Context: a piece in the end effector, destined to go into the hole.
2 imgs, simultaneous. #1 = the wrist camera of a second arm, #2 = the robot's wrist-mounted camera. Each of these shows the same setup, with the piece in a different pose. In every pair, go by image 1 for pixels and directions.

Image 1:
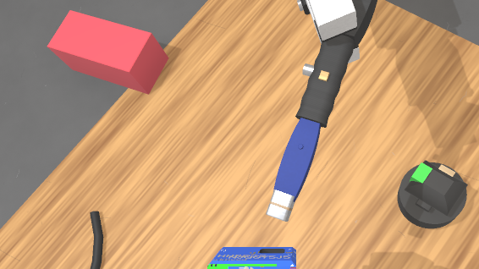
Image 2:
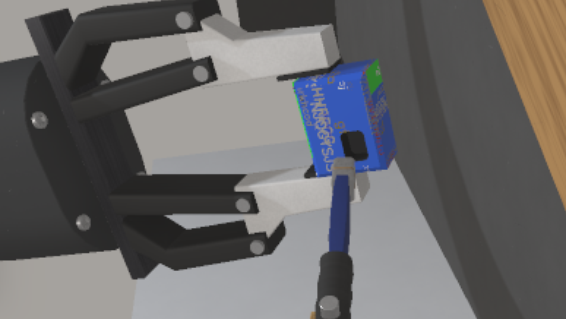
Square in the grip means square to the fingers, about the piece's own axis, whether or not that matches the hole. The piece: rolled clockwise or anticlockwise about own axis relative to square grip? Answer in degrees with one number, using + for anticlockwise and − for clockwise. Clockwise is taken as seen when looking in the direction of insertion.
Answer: 0

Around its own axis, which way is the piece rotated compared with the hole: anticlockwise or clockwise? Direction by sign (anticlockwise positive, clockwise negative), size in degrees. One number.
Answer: -13
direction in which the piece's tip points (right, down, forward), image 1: [-0.33, 0.94, 0.00]

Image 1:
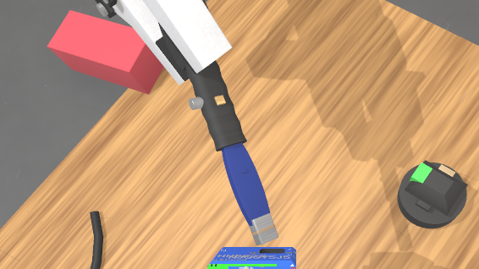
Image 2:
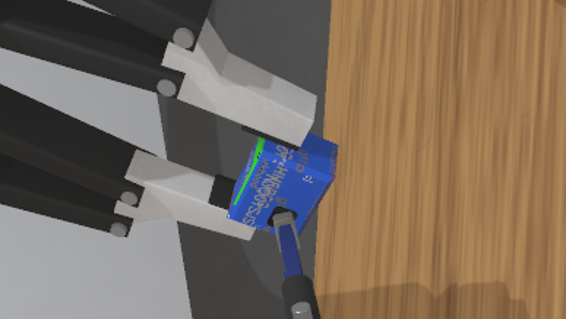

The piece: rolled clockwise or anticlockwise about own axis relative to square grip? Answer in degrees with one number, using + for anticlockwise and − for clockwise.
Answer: +7

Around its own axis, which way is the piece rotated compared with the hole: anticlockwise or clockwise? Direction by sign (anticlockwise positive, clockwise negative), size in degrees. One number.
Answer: +33
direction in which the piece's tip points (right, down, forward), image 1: [0.35, 0.94, 0.05]

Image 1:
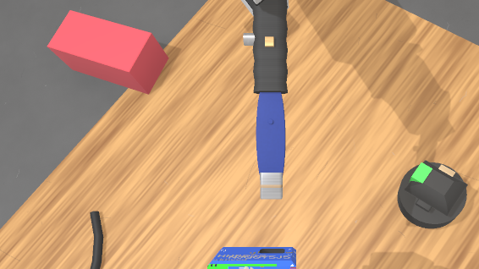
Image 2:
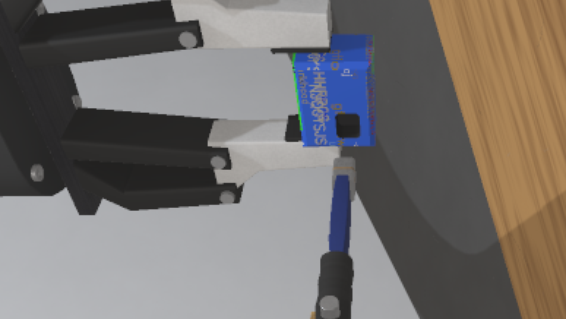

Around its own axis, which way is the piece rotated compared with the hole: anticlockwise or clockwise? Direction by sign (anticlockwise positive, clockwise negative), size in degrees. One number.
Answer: 0
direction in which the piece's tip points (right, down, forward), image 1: [0.00, 0.99, 0.14]
